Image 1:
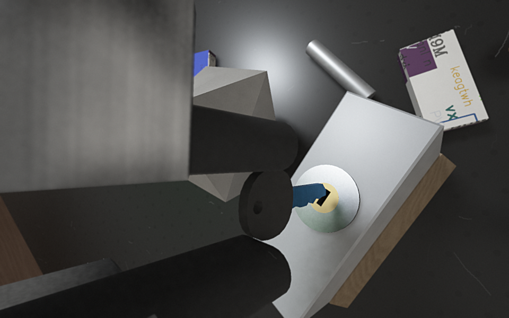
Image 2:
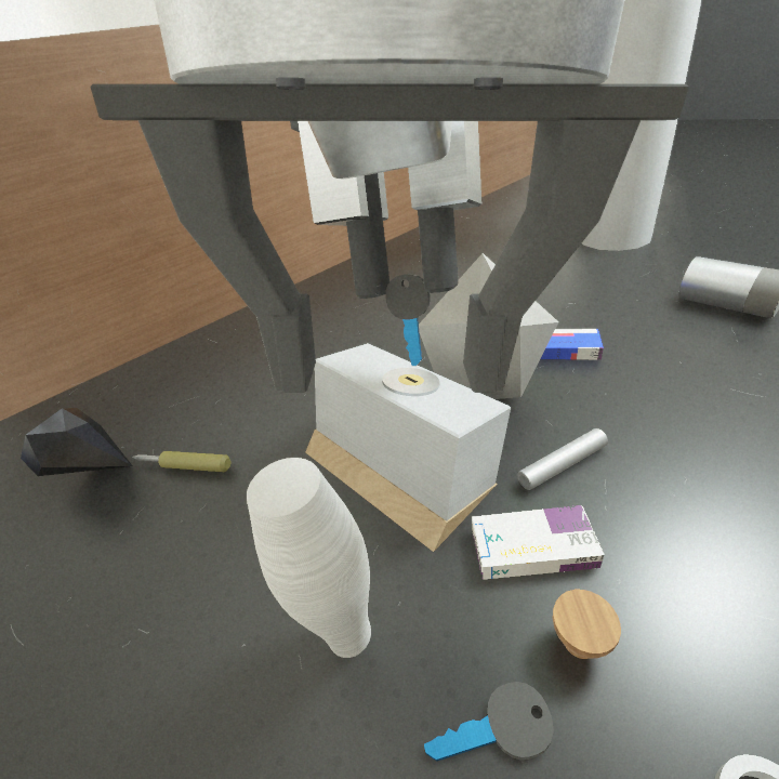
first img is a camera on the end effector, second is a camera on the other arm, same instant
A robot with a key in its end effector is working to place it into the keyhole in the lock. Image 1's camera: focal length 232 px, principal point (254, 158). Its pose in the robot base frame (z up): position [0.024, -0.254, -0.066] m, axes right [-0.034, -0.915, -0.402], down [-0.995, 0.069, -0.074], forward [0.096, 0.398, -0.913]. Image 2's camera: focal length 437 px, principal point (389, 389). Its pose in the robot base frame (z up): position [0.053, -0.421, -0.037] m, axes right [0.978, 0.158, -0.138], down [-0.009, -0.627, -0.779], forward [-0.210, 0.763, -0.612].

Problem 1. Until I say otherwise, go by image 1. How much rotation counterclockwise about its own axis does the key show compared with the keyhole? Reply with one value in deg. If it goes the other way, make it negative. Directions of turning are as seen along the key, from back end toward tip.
+26
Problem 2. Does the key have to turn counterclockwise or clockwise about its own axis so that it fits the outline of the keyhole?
Clockwise
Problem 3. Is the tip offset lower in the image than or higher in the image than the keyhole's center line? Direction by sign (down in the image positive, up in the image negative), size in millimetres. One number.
-2.3
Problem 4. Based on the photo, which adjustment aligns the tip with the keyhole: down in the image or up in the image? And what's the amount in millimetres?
Down, 2.3 mm
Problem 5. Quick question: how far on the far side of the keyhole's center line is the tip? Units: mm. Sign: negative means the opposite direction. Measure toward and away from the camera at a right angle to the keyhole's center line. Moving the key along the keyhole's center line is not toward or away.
-3.0
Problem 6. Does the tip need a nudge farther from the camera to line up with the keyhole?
Yes
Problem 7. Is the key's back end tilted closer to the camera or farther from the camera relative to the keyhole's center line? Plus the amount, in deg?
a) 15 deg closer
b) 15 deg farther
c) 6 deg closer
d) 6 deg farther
d
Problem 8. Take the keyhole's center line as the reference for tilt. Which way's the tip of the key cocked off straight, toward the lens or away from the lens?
Toward
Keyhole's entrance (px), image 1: (323, 197)
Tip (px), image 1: (323, 192)
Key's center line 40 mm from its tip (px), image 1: (256, 205)
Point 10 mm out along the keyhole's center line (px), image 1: (315, 195)
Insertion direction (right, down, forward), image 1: [0.59, 0.21, 0.78]
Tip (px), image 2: (414, 365)
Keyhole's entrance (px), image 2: (411, 379)
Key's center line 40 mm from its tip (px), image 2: (406, 286)
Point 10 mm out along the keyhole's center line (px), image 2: (412, 362)
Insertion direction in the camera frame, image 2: [-0.05, 0.89, 0.46]
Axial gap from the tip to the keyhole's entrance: 9.9 mm
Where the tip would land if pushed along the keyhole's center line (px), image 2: (413, 382)
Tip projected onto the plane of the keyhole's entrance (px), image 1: (330, 194)
